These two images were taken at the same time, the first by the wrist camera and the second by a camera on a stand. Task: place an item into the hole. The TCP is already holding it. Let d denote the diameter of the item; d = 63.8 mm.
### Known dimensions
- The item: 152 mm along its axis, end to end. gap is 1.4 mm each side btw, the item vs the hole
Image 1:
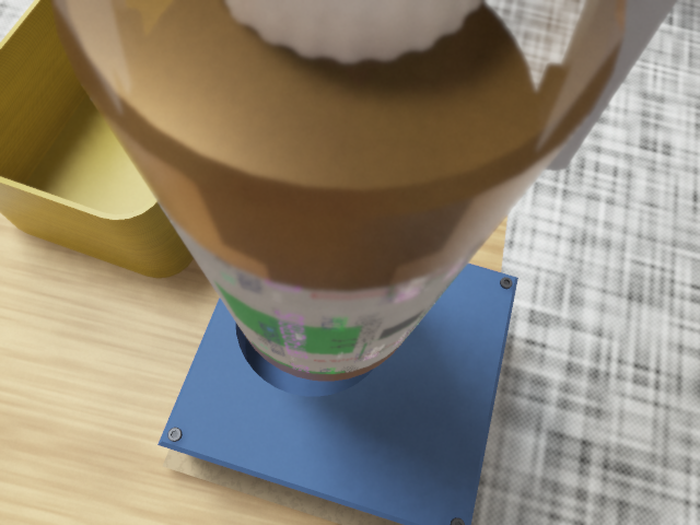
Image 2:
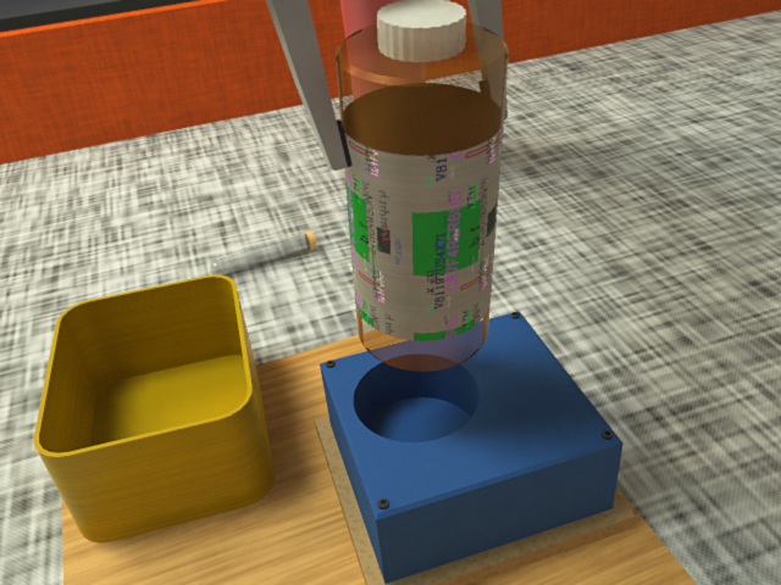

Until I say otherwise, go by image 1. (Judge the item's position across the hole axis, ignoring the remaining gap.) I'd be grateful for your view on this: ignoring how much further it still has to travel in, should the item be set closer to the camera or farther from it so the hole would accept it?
farther
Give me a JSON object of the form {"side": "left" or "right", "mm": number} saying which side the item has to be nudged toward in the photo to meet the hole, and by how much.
{"side": "left", "mm": 4.7}
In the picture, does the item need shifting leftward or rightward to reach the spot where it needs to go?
It needs shifting leftward.
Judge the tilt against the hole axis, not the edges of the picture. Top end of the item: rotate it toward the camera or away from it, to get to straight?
Away
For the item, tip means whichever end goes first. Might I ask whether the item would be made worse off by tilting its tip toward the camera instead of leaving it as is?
No
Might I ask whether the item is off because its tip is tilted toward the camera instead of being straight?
No
